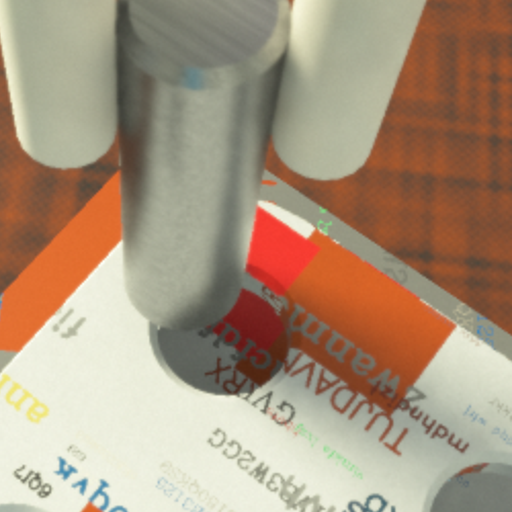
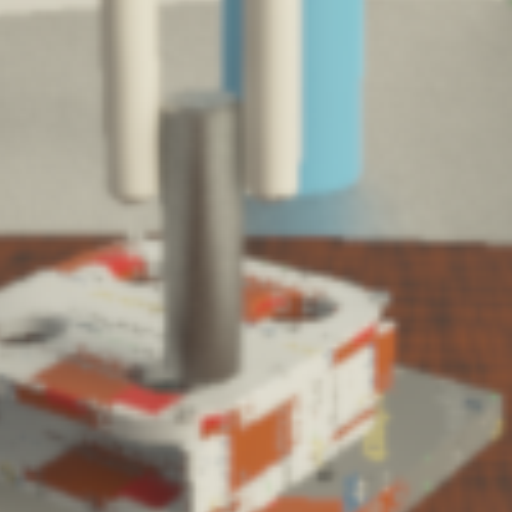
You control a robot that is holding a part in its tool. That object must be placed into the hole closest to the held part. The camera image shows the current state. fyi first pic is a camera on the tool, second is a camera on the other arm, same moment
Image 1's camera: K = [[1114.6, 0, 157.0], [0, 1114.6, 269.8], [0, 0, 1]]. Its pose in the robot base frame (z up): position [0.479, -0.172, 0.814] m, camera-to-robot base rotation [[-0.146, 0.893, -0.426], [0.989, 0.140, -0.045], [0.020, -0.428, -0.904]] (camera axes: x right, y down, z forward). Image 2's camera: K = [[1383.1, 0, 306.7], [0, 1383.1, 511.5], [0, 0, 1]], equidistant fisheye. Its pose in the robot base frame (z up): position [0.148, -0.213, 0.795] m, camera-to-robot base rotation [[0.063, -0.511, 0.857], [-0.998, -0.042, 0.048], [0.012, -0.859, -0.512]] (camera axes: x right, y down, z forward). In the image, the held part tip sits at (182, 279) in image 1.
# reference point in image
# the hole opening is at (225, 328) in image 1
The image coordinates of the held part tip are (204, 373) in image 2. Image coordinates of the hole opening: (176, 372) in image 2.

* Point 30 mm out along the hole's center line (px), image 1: (244, 231)
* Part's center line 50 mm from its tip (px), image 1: (198, 71)
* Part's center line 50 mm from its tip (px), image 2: (201, 146)
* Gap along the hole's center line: 3 mm
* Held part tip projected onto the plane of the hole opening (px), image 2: (204, 384)
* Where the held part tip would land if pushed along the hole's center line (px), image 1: (181, 287)

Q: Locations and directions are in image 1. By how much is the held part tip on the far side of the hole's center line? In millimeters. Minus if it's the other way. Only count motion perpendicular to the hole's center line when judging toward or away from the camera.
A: 5

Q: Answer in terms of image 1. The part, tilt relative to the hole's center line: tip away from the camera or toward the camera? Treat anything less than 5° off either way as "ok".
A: ok

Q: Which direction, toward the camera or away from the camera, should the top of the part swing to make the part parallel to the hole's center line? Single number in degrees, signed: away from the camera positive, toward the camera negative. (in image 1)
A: 0
